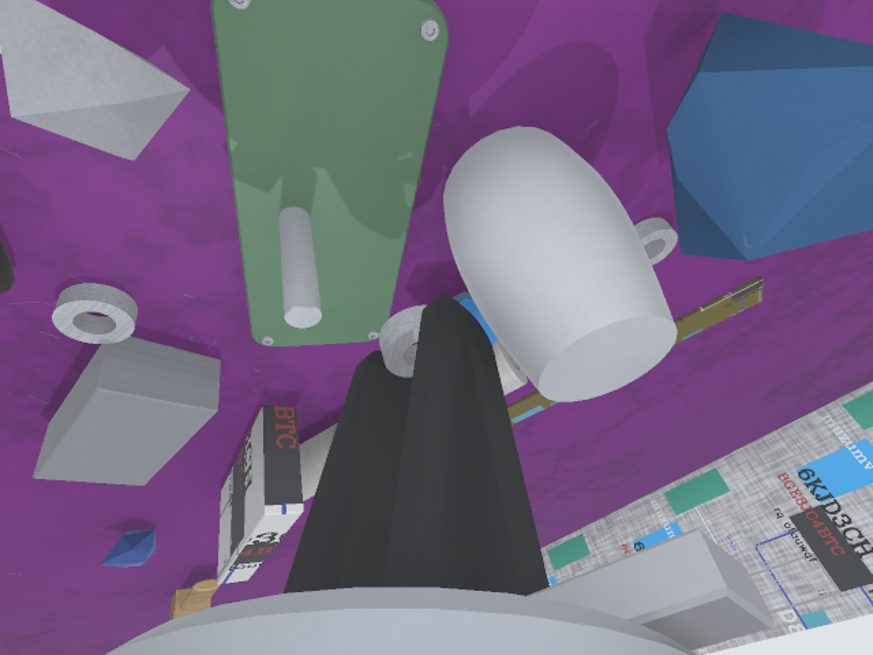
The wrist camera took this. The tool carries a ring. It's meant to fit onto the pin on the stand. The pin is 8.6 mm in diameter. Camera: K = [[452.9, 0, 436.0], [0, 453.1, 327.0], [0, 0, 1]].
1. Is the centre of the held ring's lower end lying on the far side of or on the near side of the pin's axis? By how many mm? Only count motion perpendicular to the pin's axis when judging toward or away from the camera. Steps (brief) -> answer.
Leading end at (416, 331), pin at (303, 316)
Gap along the axis ≈ 1.7 mm
Pushed straight on, it lands at (415, 326)
Its miss has a component of 30.8 px to the far side
Scale that way ≈ 2.5 px/mm
Offset = 30.8 / 2.5 = 12.3 mm
Answer: far side, 12.3 mm
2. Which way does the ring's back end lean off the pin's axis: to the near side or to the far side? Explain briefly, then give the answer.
If it were straight, the ring would be seen about 53° from end-on
It's seen about 51° from end-on
Its back end leans 53 - 51 = 2° to the near side, so its leading end points to the far side
Answer: near side
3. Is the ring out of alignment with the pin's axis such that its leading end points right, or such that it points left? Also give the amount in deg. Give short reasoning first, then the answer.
Leading end at (416, 331)
10 mm back along its center line: (426, 360)
If it were straight, that would be at (425, 361)
The difference has a component of 1.1 px right
At about 3.89 px/mm, that's 1.1 / 3.89 = 0.3 mm
Its back end leans asin(0.3 / 10) = 2° that way, so its leading end points left
Answer: left, 2 degrees
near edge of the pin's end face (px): (299, 304)
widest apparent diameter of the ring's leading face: 77 px
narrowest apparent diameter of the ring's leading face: 48 px
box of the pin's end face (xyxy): [284, 304, 321, 328]
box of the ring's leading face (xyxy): [378, 304, 453, 356]
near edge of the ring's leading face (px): (415, 305)
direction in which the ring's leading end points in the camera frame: [-0.27, -0.73, 0.63]
